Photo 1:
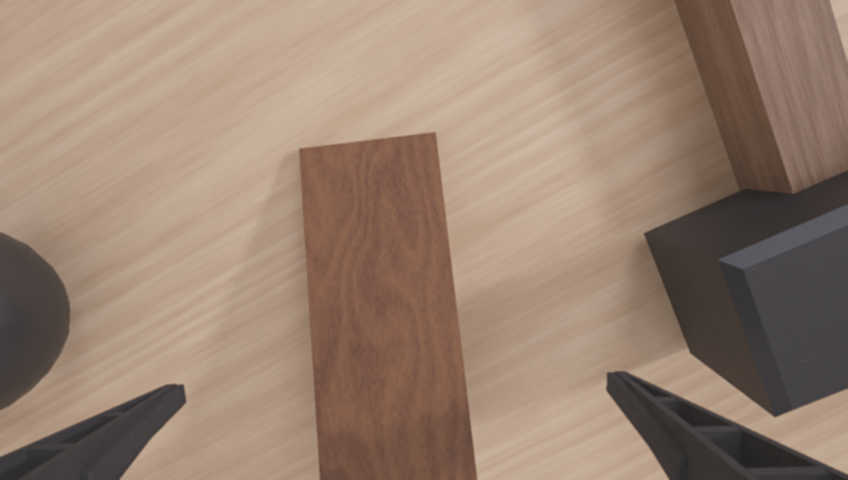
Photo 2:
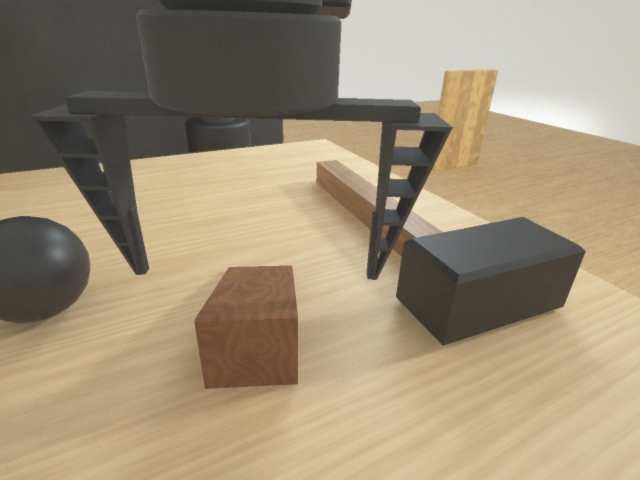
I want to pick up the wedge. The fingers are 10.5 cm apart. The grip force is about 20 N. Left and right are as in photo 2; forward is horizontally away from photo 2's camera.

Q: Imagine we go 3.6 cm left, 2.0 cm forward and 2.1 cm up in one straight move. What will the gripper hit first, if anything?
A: Nothing
